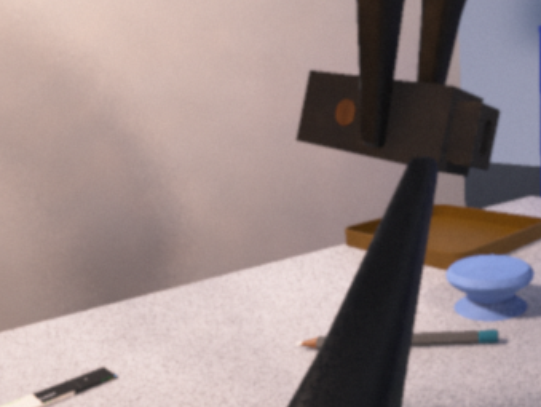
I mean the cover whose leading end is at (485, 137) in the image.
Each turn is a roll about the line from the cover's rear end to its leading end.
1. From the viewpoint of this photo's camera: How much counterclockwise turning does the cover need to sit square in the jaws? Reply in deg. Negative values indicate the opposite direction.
13
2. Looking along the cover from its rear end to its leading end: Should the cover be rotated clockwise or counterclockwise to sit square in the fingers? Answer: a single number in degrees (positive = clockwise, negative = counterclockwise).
13
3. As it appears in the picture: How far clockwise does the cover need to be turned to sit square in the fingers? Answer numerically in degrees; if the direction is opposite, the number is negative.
-13
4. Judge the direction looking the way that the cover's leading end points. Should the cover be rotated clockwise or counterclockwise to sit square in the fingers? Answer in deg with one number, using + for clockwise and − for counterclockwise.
13
